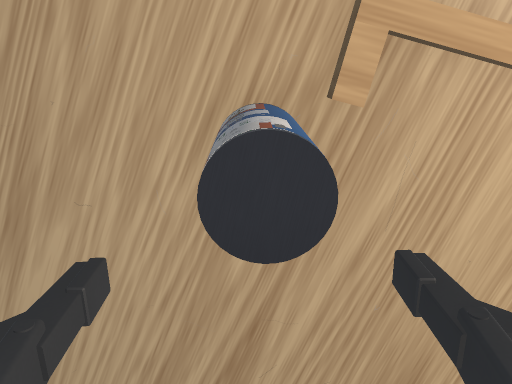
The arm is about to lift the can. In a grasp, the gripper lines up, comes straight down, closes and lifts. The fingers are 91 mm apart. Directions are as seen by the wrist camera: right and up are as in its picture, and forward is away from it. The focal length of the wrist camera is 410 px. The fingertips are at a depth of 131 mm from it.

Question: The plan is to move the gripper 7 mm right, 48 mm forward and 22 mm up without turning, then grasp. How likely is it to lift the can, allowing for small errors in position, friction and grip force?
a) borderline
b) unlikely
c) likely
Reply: b
